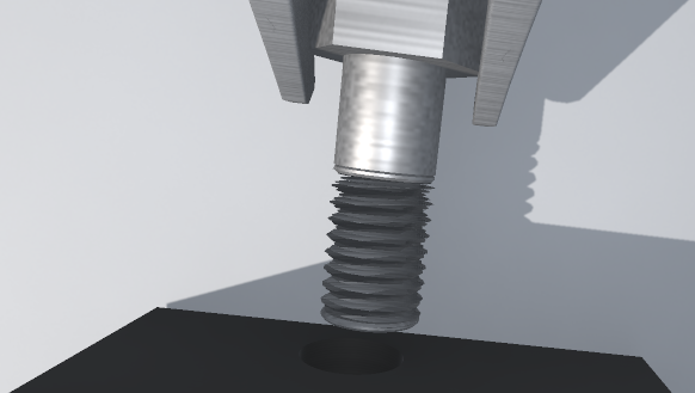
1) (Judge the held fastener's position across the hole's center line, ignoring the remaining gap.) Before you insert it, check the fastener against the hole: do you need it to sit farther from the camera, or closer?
Closer
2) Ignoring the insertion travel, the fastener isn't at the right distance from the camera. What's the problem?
It's too far from the camera.
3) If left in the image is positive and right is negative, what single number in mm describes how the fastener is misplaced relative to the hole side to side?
-3 mm
